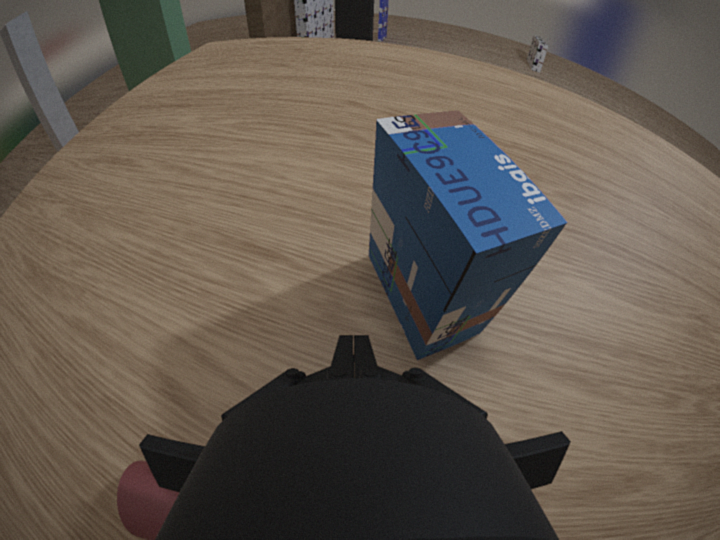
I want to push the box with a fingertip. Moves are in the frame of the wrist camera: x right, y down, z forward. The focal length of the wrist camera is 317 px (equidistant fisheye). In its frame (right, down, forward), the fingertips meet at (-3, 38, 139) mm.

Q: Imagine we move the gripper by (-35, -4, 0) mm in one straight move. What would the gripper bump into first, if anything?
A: Nothing

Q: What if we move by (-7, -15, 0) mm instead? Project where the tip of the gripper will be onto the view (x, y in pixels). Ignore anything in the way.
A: (338, 321)
